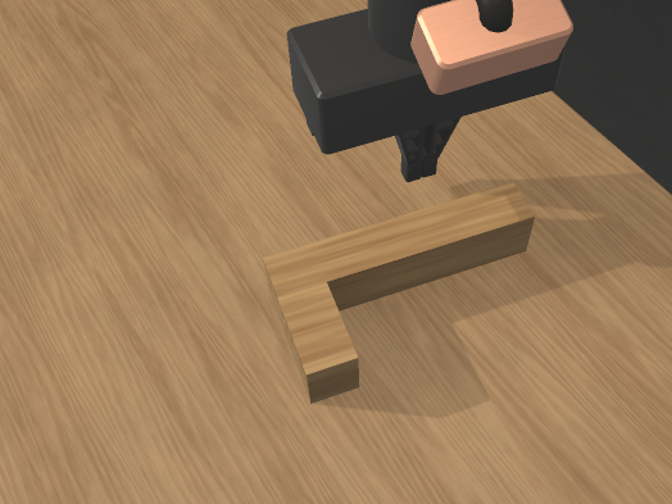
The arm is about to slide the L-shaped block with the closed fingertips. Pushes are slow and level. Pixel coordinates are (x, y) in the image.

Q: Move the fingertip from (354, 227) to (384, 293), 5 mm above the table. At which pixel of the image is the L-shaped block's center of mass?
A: (381, 274)

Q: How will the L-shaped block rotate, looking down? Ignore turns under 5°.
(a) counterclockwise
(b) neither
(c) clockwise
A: b
